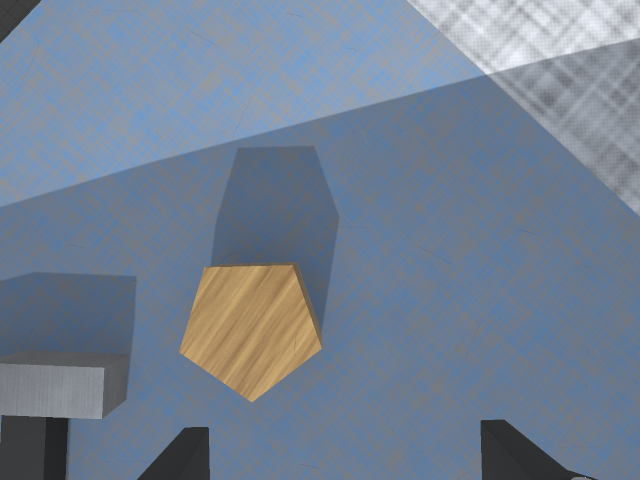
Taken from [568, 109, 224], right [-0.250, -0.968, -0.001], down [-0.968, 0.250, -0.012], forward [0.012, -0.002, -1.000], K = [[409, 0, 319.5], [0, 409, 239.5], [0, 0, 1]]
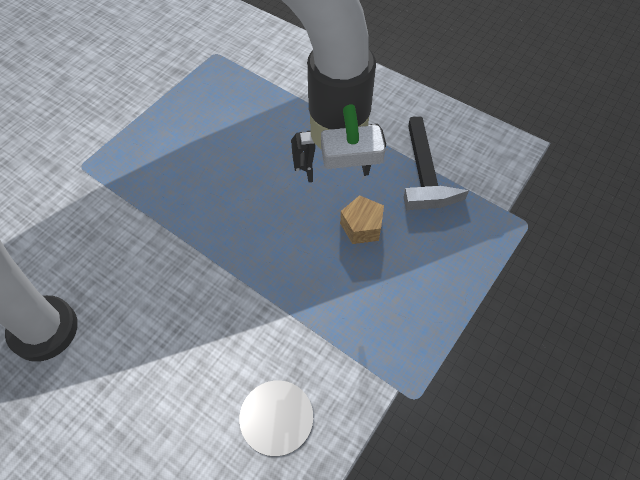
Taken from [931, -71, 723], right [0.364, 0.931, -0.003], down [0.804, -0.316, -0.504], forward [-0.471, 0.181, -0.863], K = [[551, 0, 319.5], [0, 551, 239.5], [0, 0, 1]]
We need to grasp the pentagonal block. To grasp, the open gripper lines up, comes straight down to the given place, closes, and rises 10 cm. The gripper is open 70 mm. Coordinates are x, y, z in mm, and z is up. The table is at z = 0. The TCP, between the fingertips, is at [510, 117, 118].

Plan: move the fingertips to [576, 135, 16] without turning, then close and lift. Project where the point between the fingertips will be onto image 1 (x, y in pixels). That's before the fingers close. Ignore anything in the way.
[267, 241]

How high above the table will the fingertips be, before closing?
16 mm

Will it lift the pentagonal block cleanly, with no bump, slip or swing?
No.

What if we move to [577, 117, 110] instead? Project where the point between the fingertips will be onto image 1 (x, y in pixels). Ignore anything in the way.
[283, 218]

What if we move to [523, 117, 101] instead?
[331, 393]

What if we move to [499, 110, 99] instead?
[371, 461]
